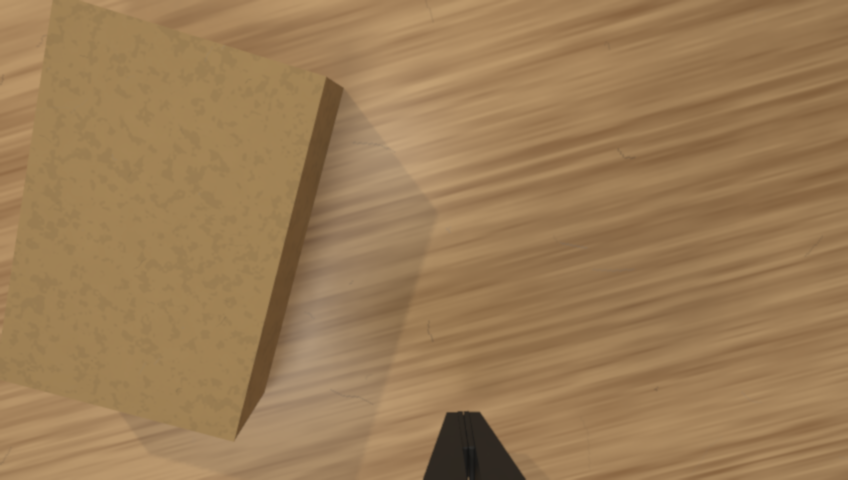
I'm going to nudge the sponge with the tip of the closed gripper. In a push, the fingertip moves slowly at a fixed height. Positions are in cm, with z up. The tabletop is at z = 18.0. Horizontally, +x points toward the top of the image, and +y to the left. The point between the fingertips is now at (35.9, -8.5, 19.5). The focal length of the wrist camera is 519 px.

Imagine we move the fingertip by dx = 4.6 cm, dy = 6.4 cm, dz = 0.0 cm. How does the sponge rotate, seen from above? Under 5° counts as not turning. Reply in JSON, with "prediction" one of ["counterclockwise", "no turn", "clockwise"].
{"prediction": "no turn"}

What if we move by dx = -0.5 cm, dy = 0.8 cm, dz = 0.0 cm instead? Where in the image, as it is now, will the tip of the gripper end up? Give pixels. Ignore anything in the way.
(434, 442)
